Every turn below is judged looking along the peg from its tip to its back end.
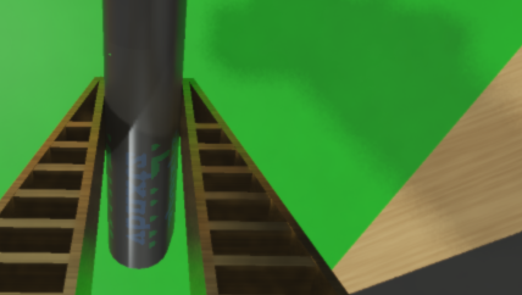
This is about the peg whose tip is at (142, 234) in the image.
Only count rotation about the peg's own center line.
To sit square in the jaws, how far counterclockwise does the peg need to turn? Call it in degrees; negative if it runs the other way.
-17
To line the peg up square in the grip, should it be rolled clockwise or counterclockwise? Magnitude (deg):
Clockwise, 17°
